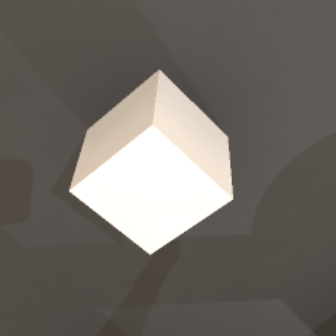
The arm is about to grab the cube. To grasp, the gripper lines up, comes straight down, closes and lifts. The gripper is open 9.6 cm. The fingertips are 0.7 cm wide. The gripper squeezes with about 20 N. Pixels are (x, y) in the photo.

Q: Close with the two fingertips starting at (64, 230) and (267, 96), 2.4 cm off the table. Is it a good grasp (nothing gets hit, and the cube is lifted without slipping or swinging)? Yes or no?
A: Yes
